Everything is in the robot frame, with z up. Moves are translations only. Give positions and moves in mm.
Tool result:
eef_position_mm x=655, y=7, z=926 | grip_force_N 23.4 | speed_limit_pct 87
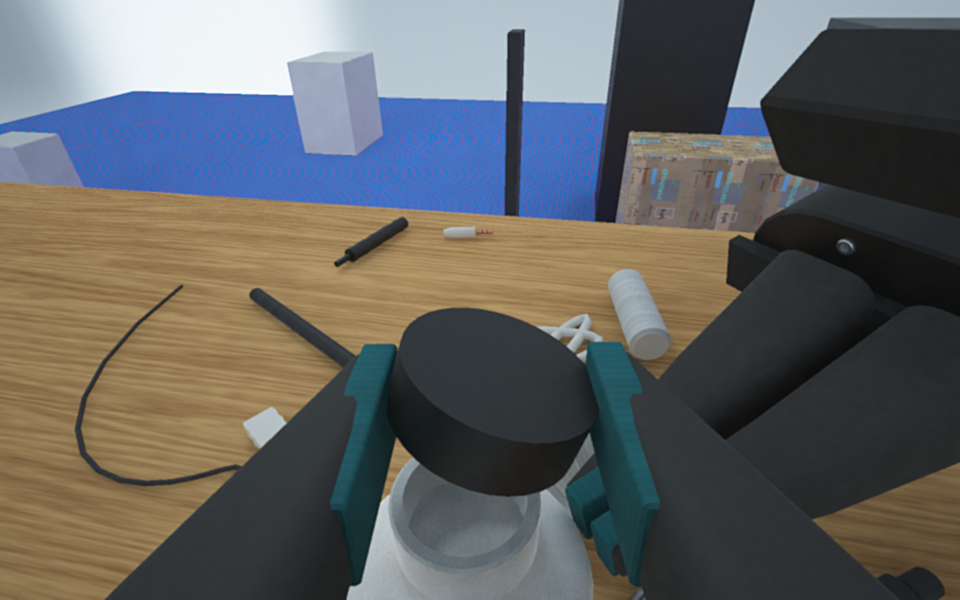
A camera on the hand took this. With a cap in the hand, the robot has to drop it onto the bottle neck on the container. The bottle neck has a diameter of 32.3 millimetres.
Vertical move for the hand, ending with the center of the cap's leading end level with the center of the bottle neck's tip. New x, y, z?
x=655, y=7, z=907

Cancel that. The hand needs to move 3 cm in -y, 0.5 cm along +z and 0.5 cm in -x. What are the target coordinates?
x=650, y=-23, z=931
